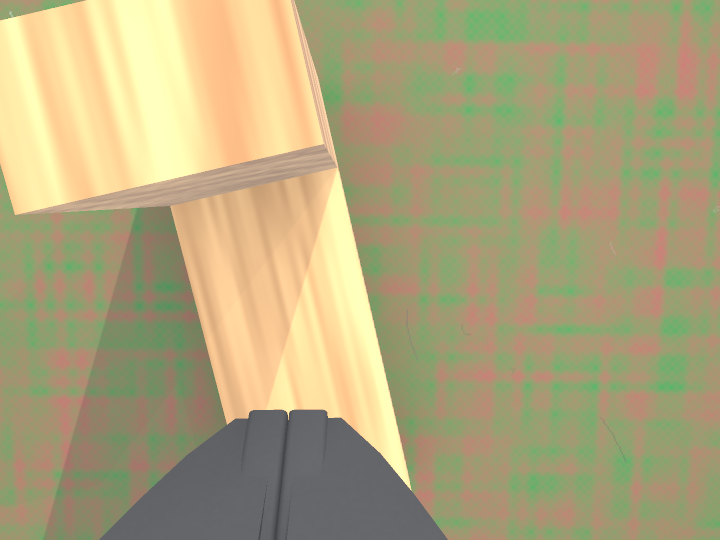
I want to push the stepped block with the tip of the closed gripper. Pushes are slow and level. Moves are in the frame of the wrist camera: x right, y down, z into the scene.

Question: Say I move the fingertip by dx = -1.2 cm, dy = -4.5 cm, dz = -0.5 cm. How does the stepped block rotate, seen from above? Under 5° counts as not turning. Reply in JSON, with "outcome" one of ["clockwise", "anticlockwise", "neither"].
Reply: {"outcome": "neither"}

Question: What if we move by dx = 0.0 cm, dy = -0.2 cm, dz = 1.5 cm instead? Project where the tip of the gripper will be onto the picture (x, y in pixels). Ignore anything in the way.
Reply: (300, 409)

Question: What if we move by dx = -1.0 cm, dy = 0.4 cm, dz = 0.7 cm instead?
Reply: (235, 454)
